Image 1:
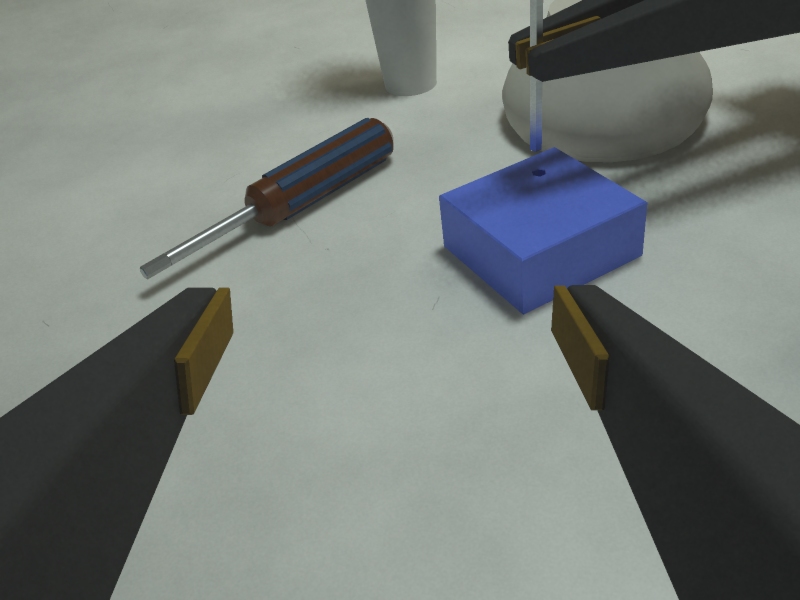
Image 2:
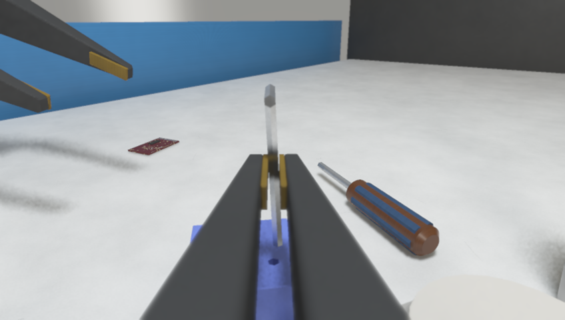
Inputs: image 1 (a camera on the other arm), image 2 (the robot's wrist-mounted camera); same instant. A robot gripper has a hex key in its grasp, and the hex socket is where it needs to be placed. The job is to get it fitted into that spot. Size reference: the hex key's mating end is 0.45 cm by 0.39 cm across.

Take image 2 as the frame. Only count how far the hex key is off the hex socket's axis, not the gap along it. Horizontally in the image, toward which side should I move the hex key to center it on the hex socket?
The left.
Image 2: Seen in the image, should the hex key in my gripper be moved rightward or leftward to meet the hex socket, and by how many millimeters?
Leftward, 2 mm
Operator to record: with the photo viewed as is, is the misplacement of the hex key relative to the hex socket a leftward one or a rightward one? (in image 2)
Rightward
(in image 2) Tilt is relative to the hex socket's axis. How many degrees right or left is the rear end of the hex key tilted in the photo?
2° left.
